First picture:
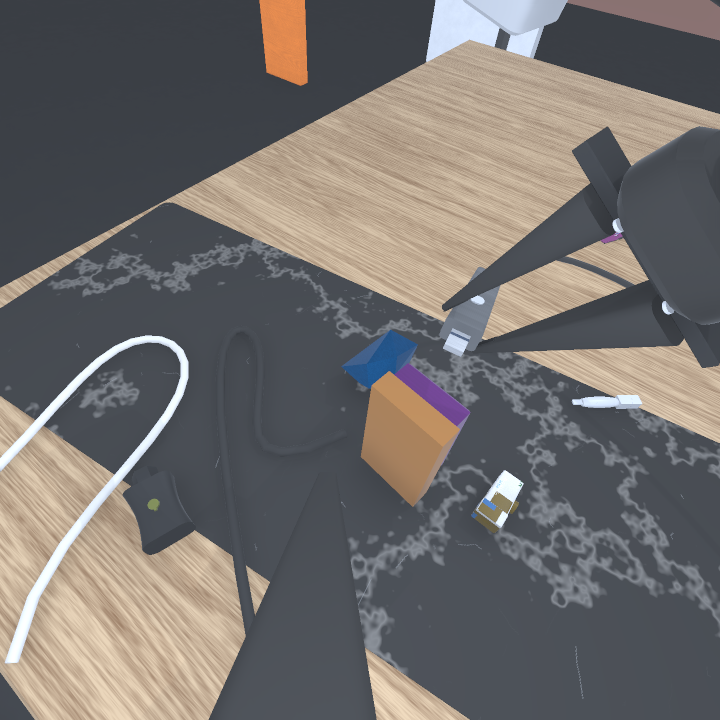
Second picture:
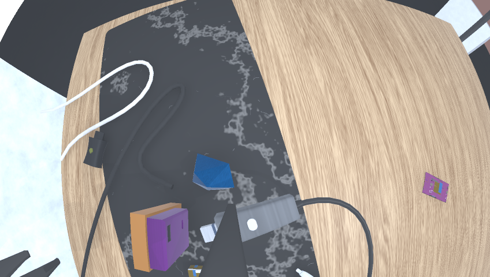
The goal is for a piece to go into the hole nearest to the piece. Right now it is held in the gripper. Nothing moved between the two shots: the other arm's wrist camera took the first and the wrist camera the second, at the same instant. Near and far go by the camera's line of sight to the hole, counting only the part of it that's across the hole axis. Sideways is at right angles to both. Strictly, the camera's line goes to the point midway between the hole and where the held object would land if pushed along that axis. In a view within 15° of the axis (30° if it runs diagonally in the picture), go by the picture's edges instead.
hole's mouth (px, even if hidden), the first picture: (424, 383)
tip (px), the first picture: (452, 350)
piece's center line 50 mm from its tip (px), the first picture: (478, 296)
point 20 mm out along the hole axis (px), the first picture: (447, 363)
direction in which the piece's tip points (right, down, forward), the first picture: [-0.45, 0.70, -0.56]
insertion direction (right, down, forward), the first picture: [-0.71, 0.54, -0.46]
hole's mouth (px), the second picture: (169, 233)
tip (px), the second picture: (203, 234)
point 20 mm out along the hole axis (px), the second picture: (194, 236)
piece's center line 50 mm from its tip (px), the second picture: (270, 214)
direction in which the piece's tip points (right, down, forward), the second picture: [-0.95, 0.30, -0.07]
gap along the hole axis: 27.4 mm
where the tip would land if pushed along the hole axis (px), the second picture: (167, 231)
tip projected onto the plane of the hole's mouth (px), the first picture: (422, 377)
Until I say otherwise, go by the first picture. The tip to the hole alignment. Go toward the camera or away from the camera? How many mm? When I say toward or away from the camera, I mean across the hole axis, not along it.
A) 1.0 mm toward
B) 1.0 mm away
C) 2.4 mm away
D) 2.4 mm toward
C
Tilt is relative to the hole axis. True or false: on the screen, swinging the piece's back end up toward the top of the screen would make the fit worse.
True
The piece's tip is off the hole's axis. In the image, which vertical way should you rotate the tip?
Up
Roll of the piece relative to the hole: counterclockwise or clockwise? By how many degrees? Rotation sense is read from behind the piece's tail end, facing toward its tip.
counterclockwise, 4°
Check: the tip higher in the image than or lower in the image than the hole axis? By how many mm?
higher, 3.4 mm
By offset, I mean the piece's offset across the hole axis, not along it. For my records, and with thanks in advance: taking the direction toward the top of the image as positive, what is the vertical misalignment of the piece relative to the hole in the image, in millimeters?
+3.4 mm
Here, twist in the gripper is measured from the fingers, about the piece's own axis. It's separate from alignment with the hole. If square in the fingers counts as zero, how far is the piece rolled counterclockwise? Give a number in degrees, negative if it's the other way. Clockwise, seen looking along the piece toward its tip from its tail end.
-30
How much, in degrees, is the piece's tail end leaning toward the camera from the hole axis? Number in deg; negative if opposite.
-6
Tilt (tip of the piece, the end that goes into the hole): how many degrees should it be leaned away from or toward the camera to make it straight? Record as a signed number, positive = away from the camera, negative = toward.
6°
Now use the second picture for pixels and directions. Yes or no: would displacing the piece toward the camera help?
No
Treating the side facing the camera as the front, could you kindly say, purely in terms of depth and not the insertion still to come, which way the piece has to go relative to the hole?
Toward the back
